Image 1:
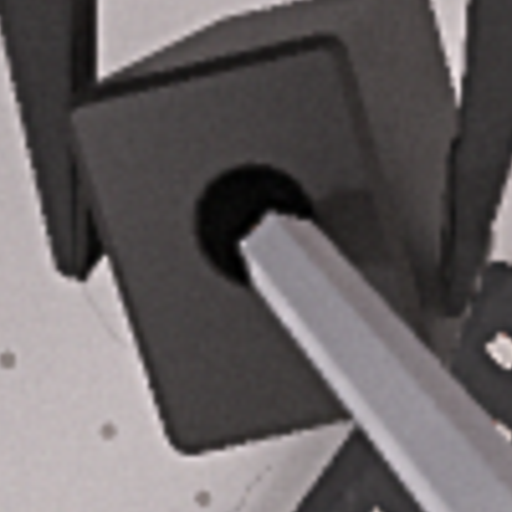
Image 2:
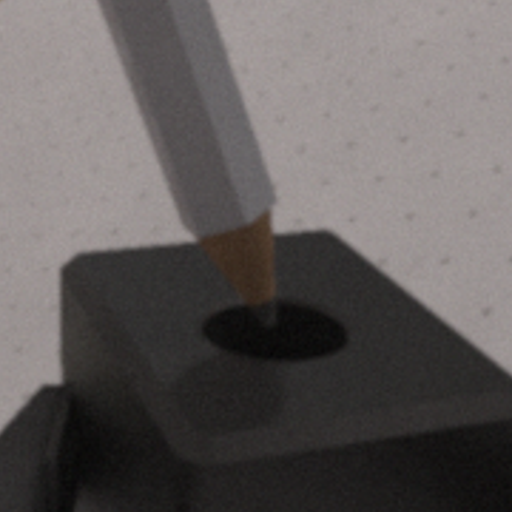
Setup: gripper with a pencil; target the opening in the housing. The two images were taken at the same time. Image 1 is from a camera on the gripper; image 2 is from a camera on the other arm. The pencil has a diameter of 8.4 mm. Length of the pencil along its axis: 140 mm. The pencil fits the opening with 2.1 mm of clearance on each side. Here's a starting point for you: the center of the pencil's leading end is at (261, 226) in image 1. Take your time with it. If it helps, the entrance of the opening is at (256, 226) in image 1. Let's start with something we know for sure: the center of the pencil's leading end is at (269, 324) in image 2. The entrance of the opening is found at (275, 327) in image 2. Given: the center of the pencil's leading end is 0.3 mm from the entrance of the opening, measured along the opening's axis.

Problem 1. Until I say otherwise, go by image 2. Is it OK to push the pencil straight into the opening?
No. Swing the pencil's back end 22° to the right, pivoting on its leading end. Then guide it straight in.
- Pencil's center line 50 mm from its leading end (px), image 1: (381, 372)
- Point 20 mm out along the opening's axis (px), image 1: (219, 265)
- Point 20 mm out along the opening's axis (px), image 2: (290, 99)
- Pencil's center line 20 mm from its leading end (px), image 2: (191, 107)
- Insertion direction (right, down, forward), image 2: [-0.04, 0.90, 0.42]
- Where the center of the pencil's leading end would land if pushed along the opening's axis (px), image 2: (269, 327)
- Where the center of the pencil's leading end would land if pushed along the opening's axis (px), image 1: (261, 225)
